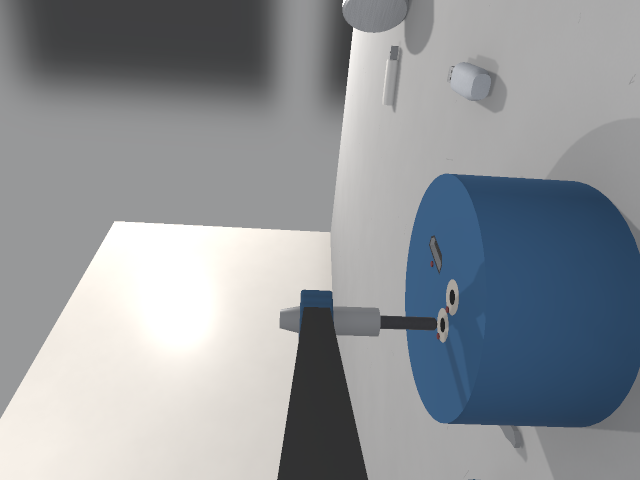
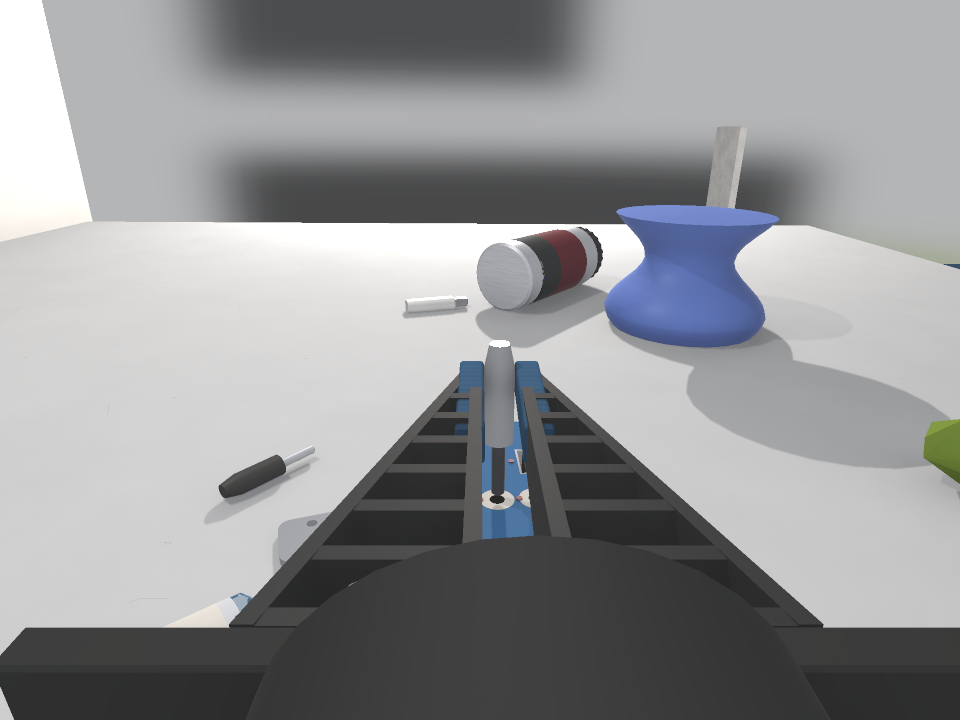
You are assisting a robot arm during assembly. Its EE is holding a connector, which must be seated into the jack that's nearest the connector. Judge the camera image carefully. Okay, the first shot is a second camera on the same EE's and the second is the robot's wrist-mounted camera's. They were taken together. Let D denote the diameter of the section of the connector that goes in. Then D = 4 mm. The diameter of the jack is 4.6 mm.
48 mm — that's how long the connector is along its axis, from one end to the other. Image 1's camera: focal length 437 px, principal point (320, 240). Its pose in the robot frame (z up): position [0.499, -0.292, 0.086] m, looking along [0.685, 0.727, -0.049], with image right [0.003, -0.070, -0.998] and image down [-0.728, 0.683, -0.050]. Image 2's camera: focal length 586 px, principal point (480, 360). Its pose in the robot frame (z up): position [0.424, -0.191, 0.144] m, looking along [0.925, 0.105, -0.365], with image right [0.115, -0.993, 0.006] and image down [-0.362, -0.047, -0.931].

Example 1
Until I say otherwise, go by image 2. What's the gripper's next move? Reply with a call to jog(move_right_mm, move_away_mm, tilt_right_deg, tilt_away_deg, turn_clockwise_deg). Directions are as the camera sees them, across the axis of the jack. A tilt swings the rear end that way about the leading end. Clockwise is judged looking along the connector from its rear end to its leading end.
jog(-0.2, -0.2, 0, 0, 0)
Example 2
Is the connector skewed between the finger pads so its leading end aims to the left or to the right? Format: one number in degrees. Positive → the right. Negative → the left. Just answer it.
0
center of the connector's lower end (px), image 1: (435, 323)
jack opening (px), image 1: (442, 325)
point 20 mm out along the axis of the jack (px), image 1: (378, 322)
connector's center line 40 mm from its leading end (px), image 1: (305, 319)
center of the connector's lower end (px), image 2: (497, 493)
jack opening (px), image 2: (497, 499)
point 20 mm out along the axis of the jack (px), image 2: (498, 440)
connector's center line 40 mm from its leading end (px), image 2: (499, 370)
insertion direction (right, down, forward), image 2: [-0.01, 0.93, 0.36]
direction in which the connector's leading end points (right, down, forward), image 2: [0.00, 0.93, 0.37]
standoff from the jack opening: 0.0022 m
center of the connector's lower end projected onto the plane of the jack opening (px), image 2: (497, 499)
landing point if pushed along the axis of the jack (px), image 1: (442, 324)
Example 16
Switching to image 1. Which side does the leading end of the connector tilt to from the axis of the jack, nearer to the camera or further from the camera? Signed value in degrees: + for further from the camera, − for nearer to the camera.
0
